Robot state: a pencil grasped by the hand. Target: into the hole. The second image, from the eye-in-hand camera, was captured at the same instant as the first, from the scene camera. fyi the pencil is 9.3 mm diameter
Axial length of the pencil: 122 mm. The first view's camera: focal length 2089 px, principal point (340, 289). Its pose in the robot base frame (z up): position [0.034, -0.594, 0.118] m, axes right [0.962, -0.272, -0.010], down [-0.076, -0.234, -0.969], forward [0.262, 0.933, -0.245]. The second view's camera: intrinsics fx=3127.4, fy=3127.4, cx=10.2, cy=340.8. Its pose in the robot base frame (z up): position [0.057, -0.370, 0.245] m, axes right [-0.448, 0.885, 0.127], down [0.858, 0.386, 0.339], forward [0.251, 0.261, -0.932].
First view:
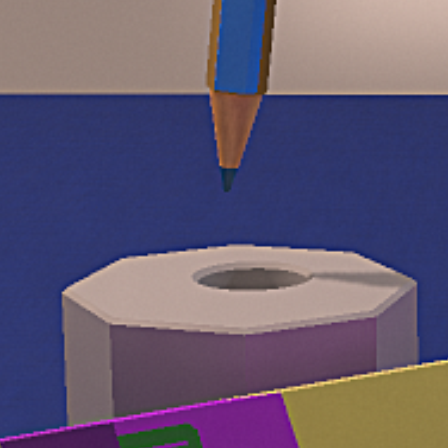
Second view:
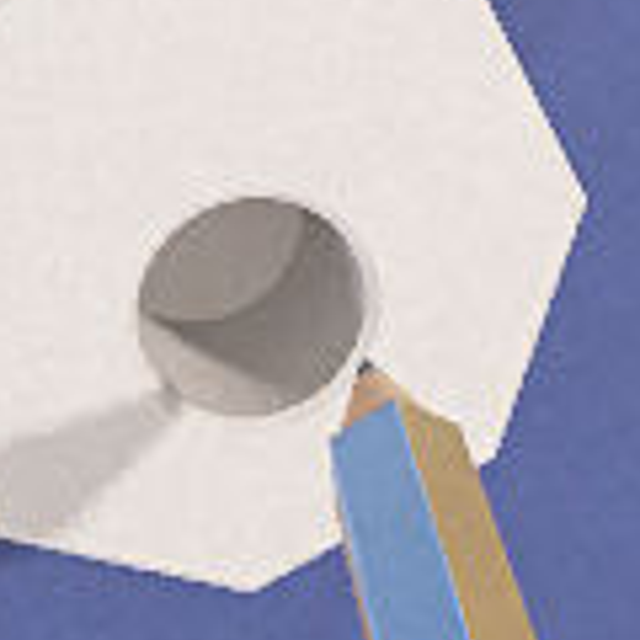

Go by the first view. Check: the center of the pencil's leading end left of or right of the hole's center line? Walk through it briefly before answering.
Leading end at (226, 191), hole at (252, 275)
Gap along the axis ≈ 12.2 mm
Pushed straight in, it lands at (228, 270)
Its miss has a component of 24.1 px left
Scale that way ≈ 6.68 px/mm
Offset = 24.1 / 6.68 = 3.6 mm
=> Left
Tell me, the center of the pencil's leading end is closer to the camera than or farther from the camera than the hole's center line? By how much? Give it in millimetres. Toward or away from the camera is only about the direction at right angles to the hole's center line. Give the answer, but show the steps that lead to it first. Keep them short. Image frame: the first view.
The first view: leading end at (226, 191), hole at (252, 275)
The second view: leading end at (366, 365), hole at (253, 313)
Let g be the gap along the axis, d the offset away from the first view's camera, and s the offset to the right in the first view
s ≈ -3.6 mm
In the first view it looks 12.7 mm out along the axis: 0.97 g + 0.24 d = 12.7
In the second view it looks 6.8 mm out along the axis: 0.39 g + 0.87 d + 0.31 s = 6.8
Solving: g = 12.2 mm, d = 3.6 mm
=> 3.6 mm farther
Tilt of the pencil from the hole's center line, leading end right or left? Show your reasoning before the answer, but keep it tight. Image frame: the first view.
Leading end at (226, 191)
20 mm back along its center line: (238, 60)
If it were straight, that would be at (223, 58)
The difference has a component of 15.4 px right
At about 6.83 px/mm, that's 15.4 / 6.83 = 2.3 mm
Its back end leans asin(2.3 / 20) = 7° that way, so its leading end points left
=> Left
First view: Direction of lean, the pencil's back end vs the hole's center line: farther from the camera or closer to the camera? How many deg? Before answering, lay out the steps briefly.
If it were straight, the pencil would be seen about 79° from end-on
It's seen about 75° from end-on
Its back end leans 79 - 75 = 4° closer to the camera, so its leading end points farther from the camera
=> 4 degrees closer
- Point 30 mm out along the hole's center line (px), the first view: (248, 76)
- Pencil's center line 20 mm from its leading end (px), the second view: (405, 496)
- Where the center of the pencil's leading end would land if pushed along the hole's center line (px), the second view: (325, 304)
